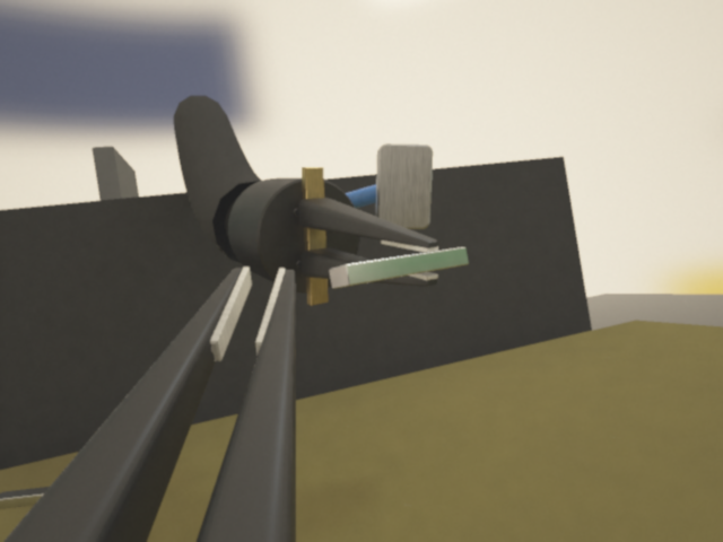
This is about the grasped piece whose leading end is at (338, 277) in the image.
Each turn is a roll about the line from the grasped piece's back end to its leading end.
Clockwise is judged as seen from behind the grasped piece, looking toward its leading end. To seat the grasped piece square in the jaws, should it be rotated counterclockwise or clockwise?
counterclockwise

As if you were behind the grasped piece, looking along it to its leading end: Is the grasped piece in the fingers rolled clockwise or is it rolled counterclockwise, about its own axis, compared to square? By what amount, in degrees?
clockwise, 17°

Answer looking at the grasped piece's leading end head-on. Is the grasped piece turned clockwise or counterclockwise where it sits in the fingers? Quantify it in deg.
counterclockwise, 17°

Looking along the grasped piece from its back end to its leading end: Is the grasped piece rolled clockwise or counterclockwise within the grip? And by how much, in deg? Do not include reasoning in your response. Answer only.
clockwise, 17°
